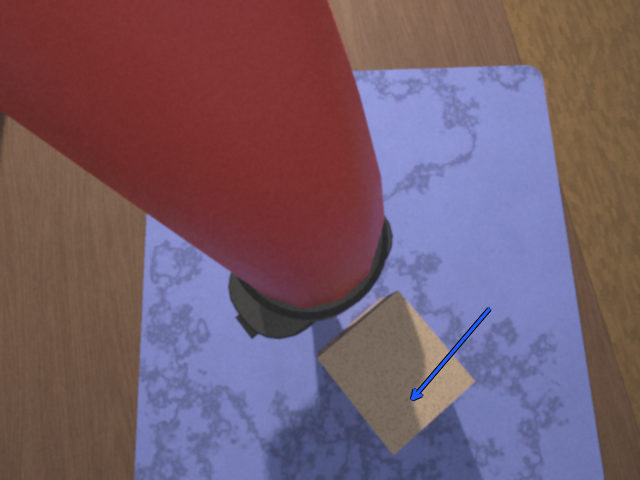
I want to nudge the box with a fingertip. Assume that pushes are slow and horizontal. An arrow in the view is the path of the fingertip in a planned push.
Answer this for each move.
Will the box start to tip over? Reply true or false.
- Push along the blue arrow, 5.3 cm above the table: false
